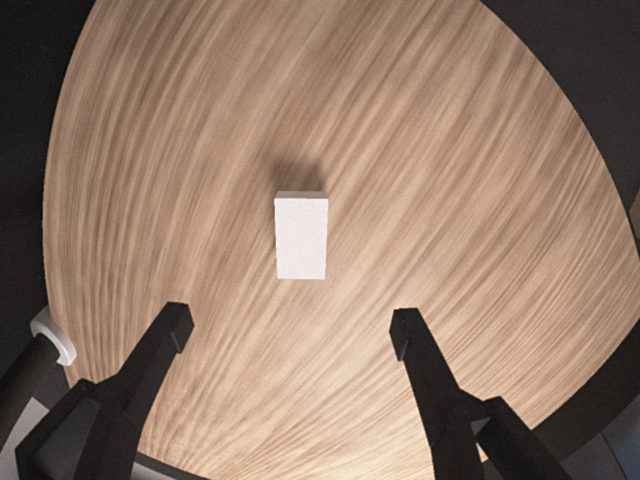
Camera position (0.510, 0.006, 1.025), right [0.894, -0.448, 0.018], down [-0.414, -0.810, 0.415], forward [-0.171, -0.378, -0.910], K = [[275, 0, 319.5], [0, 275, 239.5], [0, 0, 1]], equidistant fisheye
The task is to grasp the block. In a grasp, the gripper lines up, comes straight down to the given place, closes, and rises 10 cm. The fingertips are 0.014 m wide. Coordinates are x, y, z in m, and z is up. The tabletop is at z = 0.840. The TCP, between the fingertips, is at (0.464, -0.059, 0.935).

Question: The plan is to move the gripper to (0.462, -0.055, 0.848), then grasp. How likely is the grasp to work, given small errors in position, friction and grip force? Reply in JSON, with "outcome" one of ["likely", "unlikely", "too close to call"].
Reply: {"outcome": "likely"}
